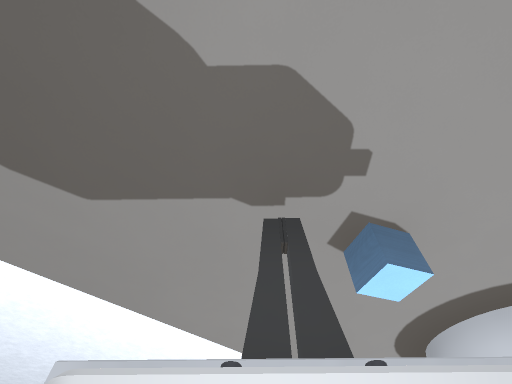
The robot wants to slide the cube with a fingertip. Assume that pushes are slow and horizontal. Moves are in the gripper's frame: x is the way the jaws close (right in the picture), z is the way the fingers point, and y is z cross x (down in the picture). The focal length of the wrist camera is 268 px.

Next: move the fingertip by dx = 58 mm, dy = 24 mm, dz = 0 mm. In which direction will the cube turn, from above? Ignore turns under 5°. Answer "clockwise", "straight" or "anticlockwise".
clockwise

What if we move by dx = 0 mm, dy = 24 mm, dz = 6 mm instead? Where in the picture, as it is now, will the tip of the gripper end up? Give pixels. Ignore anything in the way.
(278, 246)
